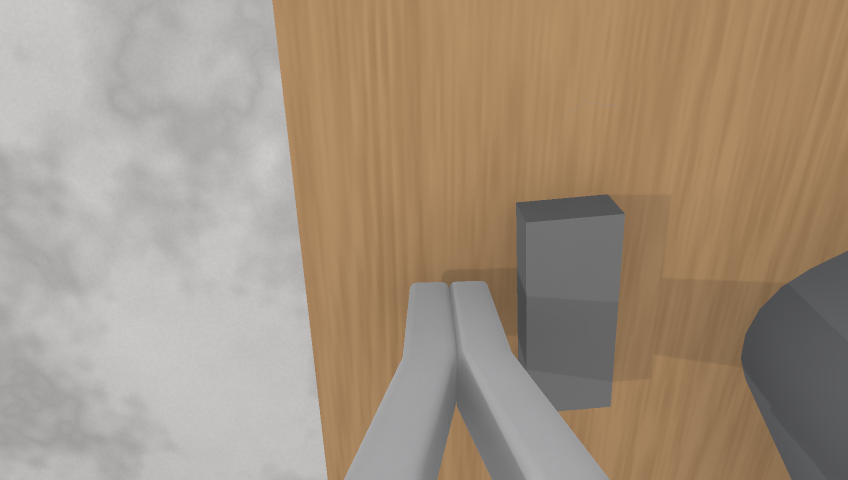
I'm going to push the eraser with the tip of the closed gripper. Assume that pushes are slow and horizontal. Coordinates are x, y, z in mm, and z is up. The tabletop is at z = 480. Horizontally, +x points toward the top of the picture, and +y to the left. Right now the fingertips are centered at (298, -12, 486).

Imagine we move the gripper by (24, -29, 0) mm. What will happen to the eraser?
It slides, and turns clockwise by about 35° (seen from above).

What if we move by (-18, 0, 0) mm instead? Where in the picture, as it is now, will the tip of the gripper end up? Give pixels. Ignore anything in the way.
(447, 369)
